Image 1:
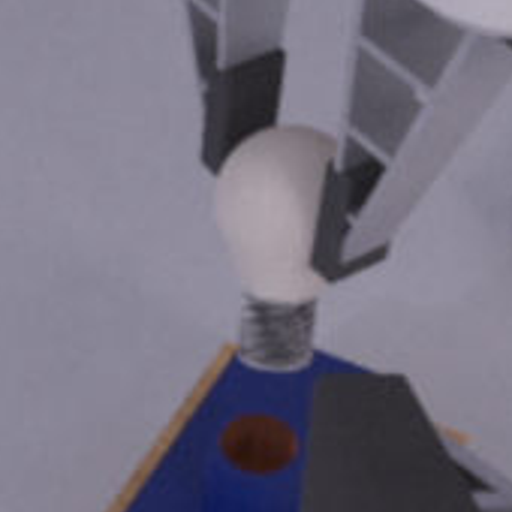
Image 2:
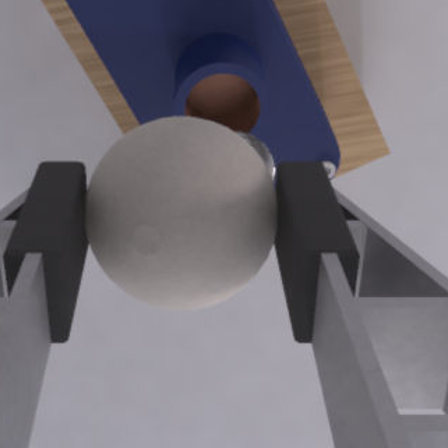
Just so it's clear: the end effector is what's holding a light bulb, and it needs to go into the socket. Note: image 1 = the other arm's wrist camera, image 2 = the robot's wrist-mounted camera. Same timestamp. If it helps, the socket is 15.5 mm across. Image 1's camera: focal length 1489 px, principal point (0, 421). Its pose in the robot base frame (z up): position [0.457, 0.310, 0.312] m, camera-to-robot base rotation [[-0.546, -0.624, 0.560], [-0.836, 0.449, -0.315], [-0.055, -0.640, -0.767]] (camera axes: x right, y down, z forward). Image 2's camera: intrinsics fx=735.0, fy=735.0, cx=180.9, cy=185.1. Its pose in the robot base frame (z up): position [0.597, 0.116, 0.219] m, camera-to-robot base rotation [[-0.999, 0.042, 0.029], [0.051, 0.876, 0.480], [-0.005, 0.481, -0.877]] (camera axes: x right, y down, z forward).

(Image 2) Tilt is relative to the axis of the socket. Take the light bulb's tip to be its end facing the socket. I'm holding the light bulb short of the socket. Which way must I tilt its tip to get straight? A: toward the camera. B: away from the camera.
A

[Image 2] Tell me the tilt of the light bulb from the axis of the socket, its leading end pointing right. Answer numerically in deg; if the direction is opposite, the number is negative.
16.1

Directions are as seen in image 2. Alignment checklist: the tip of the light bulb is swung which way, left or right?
right

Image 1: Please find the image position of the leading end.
(273, 357)

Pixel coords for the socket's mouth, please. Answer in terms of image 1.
(257, 443)

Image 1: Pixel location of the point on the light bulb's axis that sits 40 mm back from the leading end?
(294, 145)

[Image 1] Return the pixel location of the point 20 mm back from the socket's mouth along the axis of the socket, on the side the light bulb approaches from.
(266, 376)

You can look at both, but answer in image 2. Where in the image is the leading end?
(237, 169)

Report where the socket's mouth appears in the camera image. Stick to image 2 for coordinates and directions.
(222, 109)

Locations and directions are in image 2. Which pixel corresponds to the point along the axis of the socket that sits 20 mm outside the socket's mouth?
(227, 152)

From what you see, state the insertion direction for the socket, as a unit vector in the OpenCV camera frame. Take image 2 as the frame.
[0.01, -0.48, 0.88]

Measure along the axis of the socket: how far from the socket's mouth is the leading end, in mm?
27 mm

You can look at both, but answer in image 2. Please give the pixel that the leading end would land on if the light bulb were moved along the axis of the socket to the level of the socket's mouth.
(229, 109)

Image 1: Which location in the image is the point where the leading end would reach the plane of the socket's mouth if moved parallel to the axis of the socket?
(262, 447)
